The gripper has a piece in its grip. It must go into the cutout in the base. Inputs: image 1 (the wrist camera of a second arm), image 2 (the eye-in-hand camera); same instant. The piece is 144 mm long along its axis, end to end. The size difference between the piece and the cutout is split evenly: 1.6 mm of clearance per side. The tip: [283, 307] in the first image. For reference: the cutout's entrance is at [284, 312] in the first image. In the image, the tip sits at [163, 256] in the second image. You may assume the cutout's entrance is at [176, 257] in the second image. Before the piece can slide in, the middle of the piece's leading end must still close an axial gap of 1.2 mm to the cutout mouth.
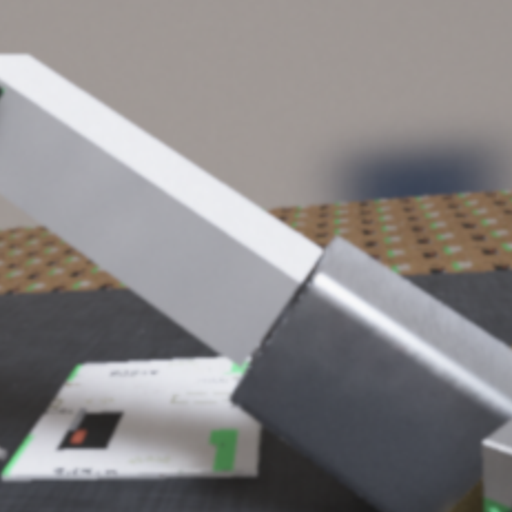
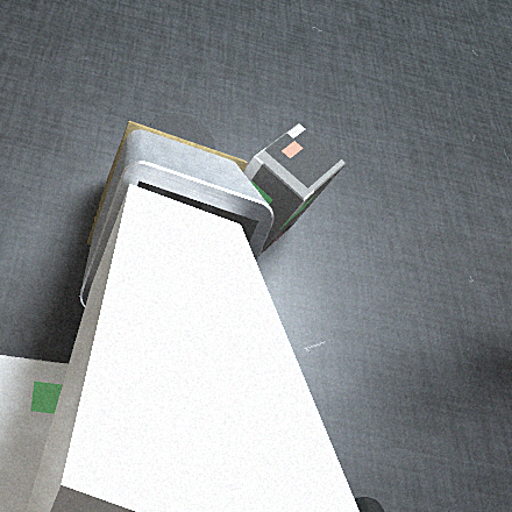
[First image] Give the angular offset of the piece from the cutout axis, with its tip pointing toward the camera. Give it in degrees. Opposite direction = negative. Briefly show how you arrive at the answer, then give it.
If it were straight, the piece would be seen about 88° from end-on
It's seen about 90° from end-on
Its rear end leans 90 - 88 = 2° away from the camera, so its tip points toward the camera
=> 2
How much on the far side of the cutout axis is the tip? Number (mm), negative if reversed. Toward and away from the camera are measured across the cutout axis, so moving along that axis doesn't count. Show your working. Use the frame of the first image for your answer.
The first image: tip at [283, 307], cutout at [284, 312]
The second image: tip at [163, 256], cutout at [176, 257]
Let g be the gap along the axis, d the offset away from the first image's camera, and s the offset downward in the first image
s ≈ -1.2 mm
In the first image it looks 1.4 mm out along the axis: 1.0 g + 0.05 d = 1.4
In the second image it looks -4.1 mm across the axis (right is positive): -0.99 d - 0.12 s = -4.1
Solving: g = 1.2 mm, d = 4.3 mm
=> 4.3
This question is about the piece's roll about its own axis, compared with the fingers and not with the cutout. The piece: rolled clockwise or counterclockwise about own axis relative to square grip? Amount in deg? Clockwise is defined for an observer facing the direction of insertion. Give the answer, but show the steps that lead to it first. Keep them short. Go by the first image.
Across its tip, its midline runs from [256, 346] to [312, 265]
Square in the fingers, that would run from [252, 352] to [314, 262]
So it's rolled about 23° clockwise
=> clockwise, 23°
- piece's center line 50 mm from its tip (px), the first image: [170, 229]
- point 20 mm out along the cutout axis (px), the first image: [237, 279]
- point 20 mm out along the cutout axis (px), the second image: [180, 279]
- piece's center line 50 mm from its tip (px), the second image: [164, 320]
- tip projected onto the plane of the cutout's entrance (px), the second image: [163, 255]
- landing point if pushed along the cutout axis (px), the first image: [286, 309]
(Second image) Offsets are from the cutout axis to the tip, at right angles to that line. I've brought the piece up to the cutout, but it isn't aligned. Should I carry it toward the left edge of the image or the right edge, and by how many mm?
The right edge, 4.2 mm
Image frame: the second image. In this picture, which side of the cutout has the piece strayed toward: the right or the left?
It has strayed toward the left.
